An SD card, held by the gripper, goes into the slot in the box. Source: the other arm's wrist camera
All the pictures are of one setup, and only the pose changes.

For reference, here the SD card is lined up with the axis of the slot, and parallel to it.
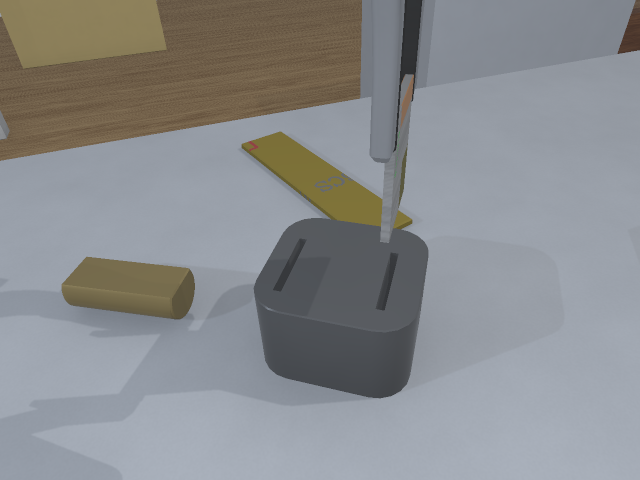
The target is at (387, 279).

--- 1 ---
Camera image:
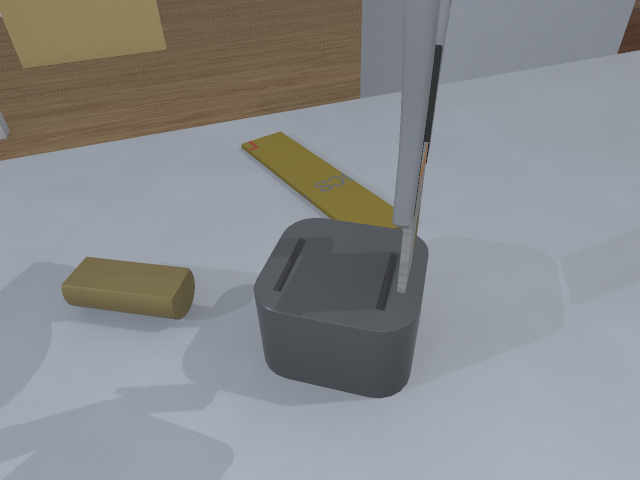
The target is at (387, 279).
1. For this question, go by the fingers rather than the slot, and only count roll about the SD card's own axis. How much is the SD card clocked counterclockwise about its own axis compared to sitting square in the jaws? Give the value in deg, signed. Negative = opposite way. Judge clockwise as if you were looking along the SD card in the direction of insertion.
0

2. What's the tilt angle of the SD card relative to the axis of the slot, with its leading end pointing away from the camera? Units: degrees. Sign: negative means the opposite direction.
-2

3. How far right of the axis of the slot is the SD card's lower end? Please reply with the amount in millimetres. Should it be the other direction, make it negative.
5.0
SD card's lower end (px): (407, 265)

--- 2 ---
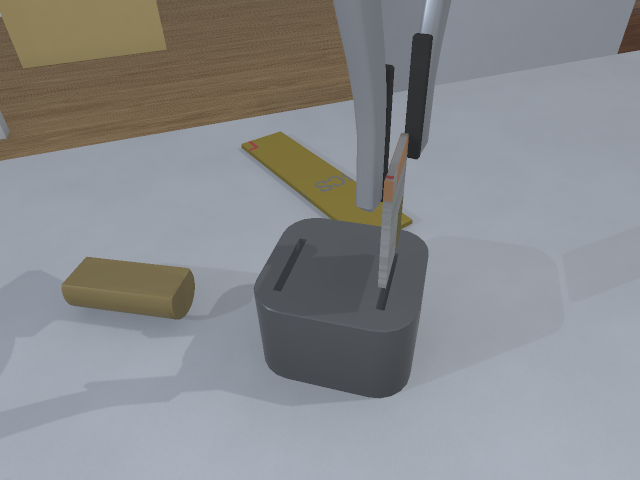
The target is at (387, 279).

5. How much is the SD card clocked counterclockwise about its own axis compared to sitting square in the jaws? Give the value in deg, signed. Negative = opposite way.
13

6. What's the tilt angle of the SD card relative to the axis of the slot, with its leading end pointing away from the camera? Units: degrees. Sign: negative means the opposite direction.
0

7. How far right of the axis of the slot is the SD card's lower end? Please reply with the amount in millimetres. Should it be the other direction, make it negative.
0.1
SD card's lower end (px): (389, 258)

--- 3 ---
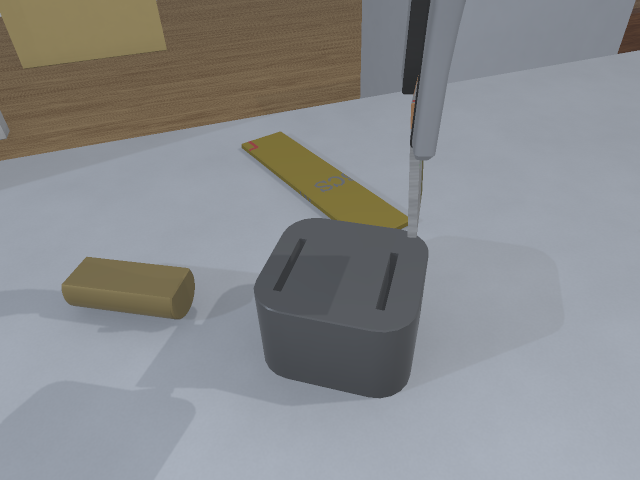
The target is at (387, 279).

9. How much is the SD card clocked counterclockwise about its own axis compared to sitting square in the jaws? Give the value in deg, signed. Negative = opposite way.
-9

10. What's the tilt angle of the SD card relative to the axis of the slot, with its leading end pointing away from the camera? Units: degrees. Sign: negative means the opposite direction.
-5

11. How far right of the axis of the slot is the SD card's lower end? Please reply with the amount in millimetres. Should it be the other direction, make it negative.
5.7
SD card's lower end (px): (415, 212)

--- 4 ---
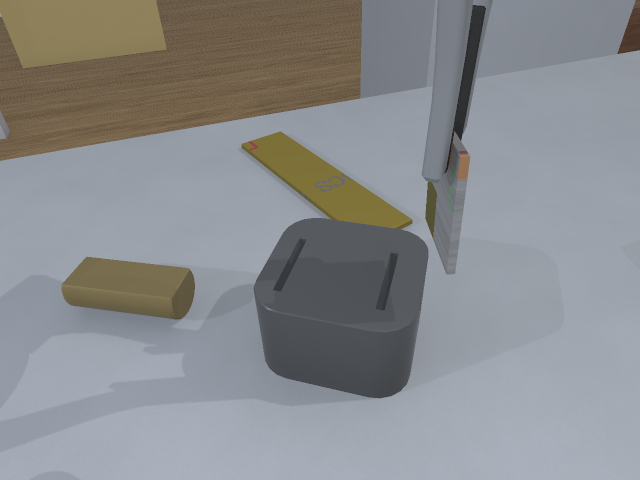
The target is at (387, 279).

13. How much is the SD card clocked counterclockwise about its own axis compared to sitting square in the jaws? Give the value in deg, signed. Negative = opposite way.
27

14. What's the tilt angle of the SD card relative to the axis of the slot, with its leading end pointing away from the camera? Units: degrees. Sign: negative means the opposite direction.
0

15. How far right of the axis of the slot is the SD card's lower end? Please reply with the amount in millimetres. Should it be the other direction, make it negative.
12.6
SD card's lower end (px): (438, 244)

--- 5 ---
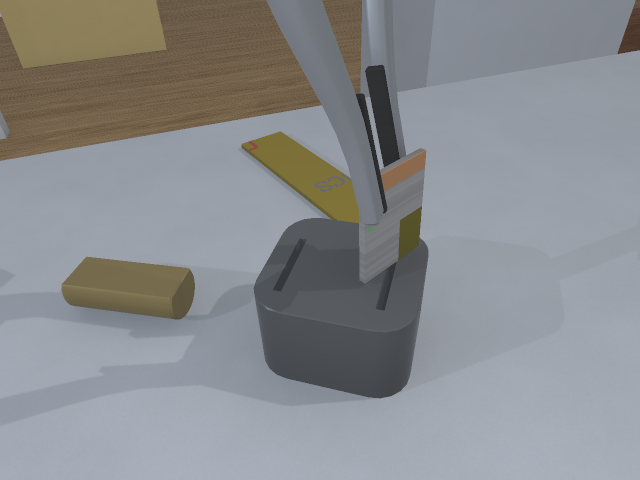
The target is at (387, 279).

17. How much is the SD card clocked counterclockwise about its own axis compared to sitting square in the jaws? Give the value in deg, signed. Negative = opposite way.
-25

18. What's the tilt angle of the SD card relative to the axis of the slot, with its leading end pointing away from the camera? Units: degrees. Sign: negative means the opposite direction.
-2

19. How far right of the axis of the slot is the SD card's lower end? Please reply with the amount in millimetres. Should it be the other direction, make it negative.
0.4
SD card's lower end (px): (390, 262)

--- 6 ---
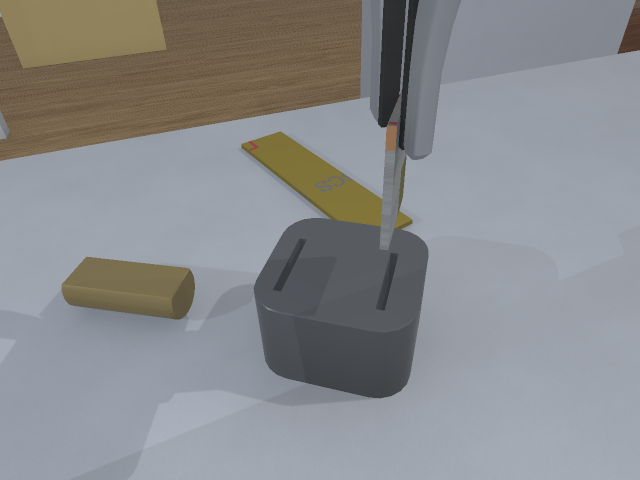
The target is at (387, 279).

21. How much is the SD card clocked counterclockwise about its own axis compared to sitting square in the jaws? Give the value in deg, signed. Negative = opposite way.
-32

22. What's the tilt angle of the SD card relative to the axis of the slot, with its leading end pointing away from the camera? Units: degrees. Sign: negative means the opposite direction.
0

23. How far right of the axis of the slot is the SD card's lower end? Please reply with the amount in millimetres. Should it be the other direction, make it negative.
0.0
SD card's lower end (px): (392, 221)

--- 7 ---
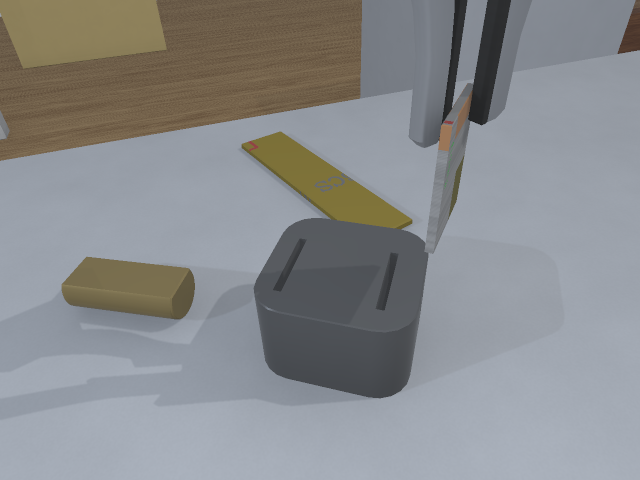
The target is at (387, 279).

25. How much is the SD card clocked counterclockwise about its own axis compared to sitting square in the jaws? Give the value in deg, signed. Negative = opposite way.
29

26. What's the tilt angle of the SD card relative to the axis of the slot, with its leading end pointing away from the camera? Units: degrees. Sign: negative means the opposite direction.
0

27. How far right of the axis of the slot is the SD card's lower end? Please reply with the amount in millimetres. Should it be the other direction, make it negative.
12.4
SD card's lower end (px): (441, 225)
